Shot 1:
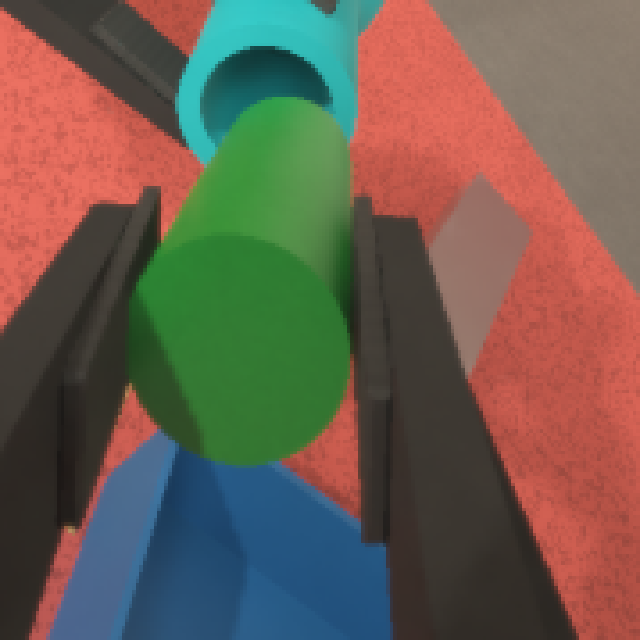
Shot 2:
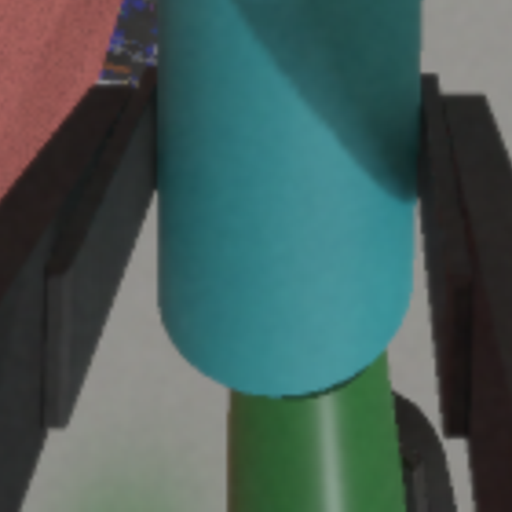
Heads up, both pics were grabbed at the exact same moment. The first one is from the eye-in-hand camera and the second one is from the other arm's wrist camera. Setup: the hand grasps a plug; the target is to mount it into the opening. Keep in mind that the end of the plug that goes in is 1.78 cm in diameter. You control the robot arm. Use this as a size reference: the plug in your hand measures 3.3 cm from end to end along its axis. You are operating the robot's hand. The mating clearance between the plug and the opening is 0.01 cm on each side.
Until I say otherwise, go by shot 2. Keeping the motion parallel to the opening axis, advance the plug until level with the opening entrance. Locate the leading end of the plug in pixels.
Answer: [308, 238]
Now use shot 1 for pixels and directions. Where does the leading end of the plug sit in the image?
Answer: [287, 160]
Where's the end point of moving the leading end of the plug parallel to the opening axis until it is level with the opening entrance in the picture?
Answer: [294, 114]
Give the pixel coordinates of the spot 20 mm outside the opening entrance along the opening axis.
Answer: [245, 209]
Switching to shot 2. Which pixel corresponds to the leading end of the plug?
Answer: [306, 329]
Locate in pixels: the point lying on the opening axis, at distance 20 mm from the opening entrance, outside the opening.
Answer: [283, 452]
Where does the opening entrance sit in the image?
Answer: [287, 266]
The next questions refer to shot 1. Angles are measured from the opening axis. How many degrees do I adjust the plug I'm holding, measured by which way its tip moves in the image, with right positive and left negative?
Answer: -4°
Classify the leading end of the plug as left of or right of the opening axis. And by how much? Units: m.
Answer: Right, 0.004 m
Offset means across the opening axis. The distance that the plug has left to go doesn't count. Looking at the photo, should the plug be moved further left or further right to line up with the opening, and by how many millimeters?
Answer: Further left, 4 mm
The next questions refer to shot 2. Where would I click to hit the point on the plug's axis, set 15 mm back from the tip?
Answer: [314, 480]
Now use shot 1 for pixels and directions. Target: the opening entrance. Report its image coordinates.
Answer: [266, 109]
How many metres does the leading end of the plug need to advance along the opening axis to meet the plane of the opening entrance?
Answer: 0.010 m
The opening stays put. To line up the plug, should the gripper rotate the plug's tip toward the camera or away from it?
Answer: Rotate the tip 7° toward the camera.
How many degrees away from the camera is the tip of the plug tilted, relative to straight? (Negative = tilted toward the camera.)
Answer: 7°
